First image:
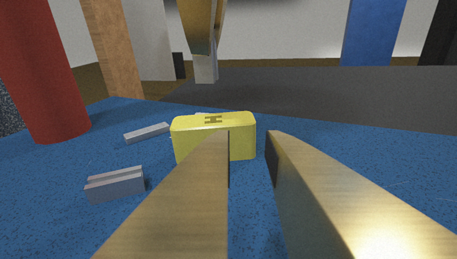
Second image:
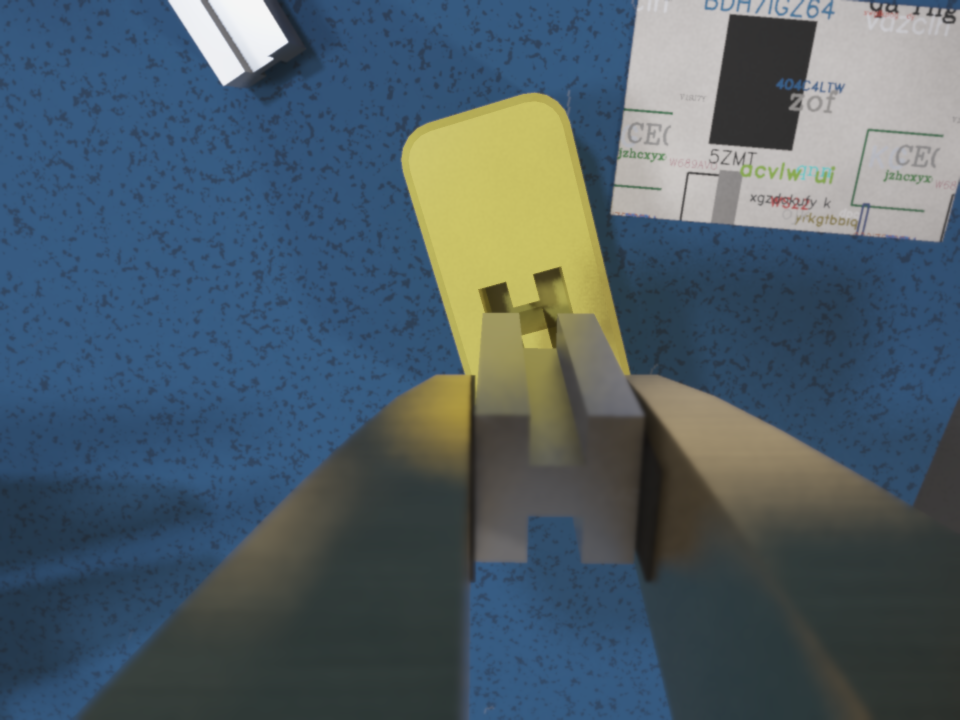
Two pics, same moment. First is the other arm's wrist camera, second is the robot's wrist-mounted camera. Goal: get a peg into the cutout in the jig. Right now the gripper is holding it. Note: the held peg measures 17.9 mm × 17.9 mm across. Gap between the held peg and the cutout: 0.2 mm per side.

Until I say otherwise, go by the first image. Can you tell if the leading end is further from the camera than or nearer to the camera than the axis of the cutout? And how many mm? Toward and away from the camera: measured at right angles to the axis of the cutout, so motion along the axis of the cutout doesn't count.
0.0 mm

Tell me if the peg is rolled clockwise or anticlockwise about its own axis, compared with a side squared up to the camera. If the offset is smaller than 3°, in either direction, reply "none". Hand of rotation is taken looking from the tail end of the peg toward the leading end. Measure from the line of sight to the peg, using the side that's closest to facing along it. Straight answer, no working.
clockwise

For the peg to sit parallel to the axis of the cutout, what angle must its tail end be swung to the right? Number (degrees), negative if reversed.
0

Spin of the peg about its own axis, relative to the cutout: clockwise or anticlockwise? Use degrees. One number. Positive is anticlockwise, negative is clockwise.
-16
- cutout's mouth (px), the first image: [213, 119]
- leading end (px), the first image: [207, 81]
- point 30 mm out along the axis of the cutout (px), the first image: [210, 91]
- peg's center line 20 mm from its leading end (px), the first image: [205, 59]
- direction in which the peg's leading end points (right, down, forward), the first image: [0.05, 0.89, 0.46]
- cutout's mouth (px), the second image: [530, 318]
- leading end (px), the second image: [536, 366]
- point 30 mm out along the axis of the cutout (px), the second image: [537, 358]
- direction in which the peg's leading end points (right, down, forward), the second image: [0.03, -0.31, 0.95]
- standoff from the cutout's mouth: 40.8 mm
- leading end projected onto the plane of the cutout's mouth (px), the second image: [527, 309]
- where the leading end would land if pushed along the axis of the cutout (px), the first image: [211, 119]

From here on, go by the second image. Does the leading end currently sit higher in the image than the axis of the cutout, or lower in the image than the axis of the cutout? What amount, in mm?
higher, 2.0 mm

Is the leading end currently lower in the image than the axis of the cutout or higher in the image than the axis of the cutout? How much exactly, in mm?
higher, 2.0 mm
